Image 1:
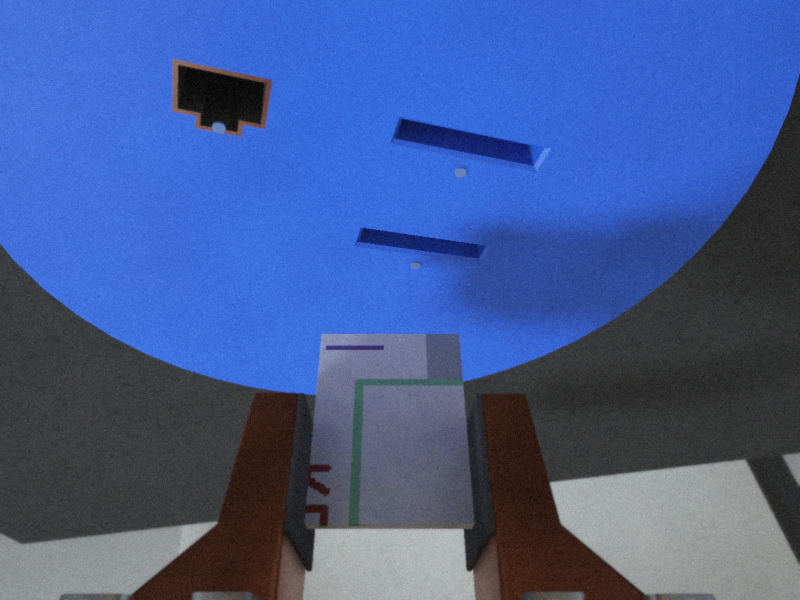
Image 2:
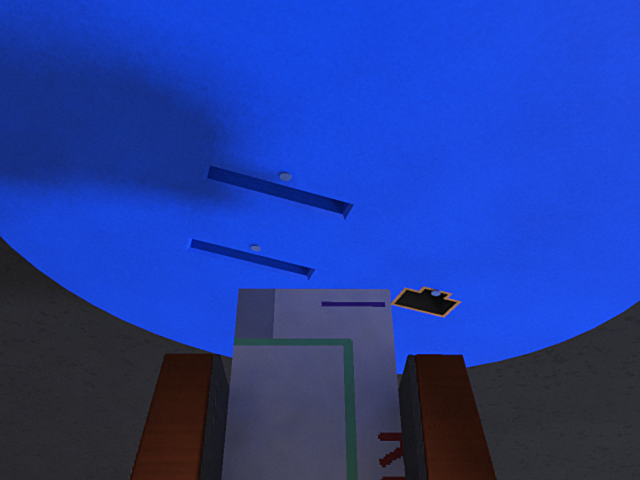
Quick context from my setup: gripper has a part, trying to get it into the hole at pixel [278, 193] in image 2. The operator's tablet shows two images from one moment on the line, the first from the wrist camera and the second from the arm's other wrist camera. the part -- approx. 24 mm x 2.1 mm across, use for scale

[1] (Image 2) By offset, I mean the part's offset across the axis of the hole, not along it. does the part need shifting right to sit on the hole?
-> no
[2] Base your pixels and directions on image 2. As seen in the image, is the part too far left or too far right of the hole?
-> Too far right
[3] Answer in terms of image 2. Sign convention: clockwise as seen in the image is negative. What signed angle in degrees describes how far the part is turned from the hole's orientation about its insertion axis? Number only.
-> 17
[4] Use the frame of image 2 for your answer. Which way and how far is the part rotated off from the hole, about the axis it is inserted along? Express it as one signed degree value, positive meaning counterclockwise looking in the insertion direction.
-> +17°
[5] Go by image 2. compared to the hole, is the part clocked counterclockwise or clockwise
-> counterclockwise
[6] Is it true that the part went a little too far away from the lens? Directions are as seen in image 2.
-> No
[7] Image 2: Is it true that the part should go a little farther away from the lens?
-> Yes
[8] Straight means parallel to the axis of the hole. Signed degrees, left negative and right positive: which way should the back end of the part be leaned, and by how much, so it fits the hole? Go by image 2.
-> -6°
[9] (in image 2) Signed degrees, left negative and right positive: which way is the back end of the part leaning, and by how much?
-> +6°
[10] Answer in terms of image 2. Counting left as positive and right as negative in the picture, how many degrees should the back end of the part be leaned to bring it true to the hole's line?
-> 6°
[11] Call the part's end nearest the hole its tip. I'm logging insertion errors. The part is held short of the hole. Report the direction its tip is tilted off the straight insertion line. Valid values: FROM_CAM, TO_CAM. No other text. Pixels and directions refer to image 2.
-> FROM_CAM
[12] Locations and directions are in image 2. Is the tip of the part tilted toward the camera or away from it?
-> away
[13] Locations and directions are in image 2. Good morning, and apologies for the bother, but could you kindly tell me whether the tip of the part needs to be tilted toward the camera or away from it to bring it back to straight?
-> Toward
